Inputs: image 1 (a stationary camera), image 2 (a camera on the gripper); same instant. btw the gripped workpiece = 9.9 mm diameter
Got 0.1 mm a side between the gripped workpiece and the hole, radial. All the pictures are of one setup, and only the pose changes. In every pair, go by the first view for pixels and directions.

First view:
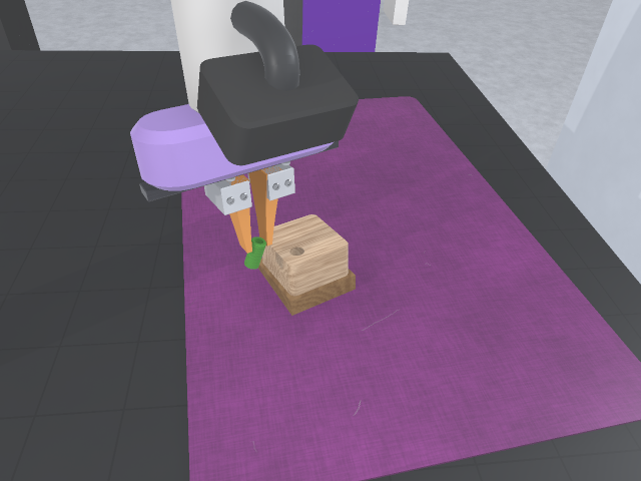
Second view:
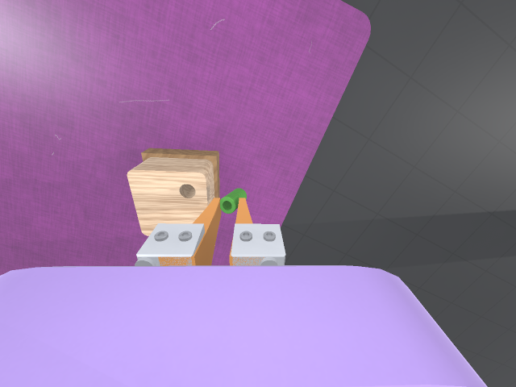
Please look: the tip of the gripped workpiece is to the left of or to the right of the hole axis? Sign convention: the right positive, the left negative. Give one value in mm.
-30.8
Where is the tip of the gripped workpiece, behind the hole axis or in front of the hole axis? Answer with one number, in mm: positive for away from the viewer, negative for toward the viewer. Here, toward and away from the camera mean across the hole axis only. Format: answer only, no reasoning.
-12.5
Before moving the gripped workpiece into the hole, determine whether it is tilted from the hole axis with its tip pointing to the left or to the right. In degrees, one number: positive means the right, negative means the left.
-20
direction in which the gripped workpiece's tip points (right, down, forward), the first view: [-0.32, 0.80, 0.51]

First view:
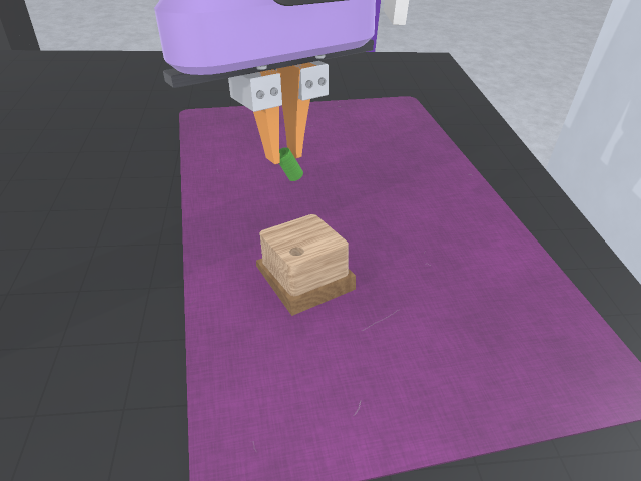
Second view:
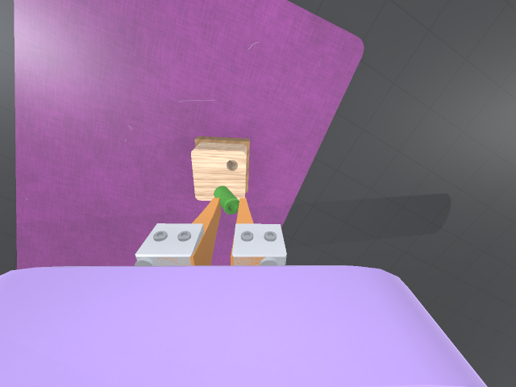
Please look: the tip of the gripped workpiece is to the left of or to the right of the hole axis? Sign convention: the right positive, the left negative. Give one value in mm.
2.3
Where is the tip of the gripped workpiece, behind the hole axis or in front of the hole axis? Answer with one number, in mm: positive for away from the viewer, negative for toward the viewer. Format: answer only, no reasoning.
-0.6
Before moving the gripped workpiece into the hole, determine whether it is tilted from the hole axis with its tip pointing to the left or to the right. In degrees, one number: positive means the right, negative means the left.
23
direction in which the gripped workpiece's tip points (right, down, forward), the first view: [0.39, 0.59, 0.70]

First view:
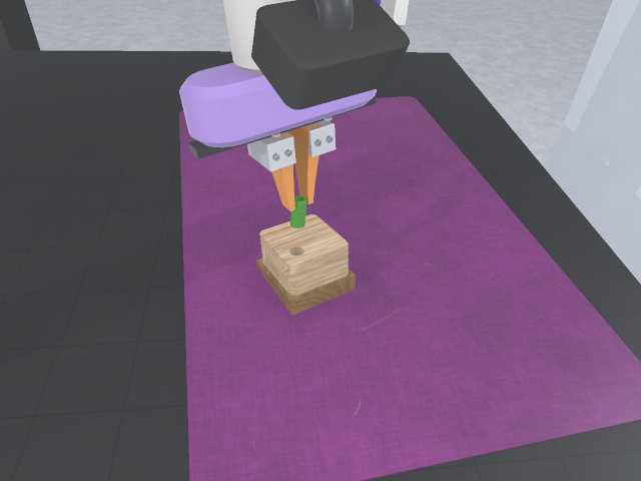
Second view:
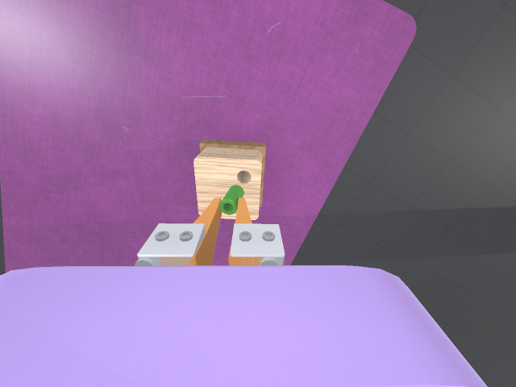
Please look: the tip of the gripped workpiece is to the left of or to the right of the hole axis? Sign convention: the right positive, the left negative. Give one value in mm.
1.6
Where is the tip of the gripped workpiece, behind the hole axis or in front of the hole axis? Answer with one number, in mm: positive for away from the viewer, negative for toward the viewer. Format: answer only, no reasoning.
3.7
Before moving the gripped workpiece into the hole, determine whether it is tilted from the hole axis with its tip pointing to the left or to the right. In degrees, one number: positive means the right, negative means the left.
-6
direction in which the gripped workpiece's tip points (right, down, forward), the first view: [-0.08, 0.86, 0.50]

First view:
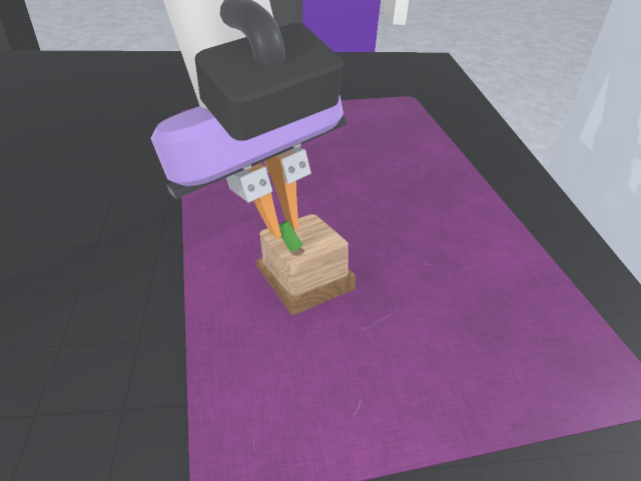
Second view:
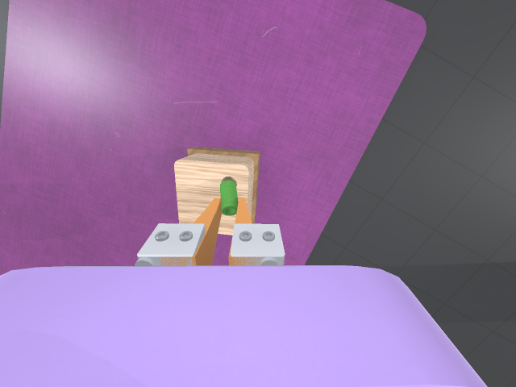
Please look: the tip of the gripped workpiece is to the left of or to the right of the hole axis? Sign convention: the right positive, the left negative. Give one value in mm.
-0.1
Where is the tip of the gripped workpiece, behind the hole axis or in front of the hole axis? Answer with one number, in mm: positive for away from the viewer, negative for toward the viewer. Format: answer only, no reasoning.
0.0
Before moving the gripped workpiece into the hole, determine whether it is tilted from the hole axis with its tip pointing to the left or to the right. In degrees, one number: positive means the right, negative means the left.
28
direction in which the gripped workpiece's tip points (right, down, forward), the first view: [0.51, 0.83, 0.23]
